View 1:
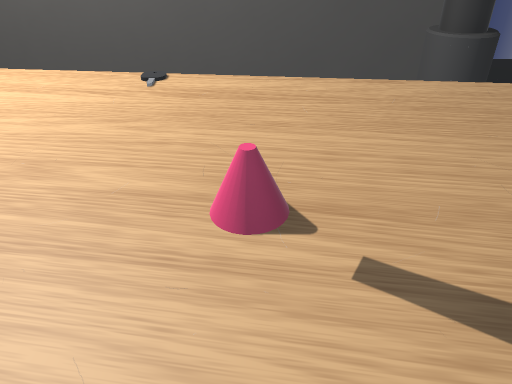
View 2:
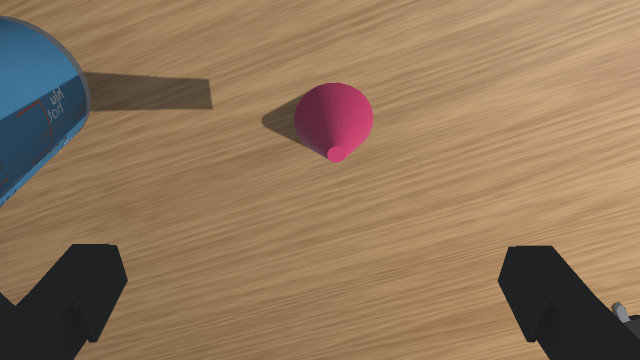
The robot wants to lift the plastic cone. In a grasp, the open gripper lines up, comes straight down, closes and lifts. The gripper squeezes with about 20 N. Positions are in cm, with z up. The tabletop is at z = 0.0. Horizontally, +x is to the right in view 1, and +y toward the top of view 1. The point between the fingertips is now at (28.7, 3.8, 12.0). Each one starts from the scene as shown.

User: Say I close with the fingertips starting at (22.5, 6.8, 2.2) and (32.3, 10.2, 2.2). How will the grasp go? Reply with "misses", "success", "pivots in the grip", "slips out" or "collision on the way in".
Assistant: misses

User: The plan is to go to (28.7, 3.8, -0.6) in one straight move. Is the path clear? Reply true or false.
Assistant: false

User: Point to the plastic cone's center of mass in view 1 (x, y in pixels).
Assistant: (248, 191)
